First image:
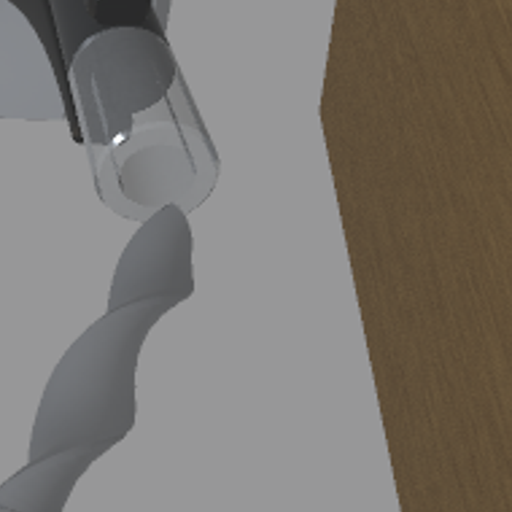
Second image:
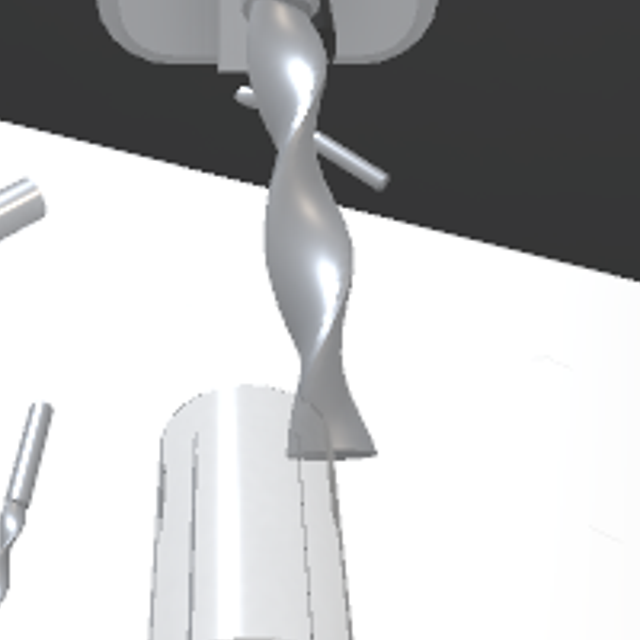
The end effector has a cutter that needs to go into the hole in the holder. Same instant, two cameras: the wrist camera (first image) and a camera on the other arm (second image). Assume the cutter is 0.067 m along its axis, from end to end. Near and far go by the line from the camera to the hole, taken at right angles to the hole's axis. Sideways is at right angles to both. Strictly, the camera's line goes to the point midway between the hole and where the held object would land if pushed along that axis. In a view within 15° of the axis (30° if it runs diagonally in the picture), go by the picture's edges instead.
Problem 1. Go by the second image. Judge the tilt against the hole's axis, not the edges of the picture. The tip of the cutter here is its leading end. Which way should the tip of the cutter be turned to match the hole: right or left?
Left
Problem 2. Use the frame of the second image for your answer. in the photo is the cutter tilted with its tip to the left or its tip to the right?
right
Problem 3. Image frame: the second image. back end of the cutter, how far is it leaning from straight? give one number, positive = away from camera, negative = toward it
-29°
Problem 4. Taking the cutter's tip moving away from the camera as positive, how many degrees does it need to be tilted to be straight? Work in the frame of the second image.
-29°
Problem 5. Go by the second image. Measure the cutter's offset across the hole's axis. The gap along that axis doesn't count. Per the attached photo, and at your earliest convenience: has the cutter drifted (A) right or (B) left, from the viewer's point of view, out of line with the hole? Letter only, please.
A
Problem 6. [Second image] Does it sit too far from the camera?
Yes.
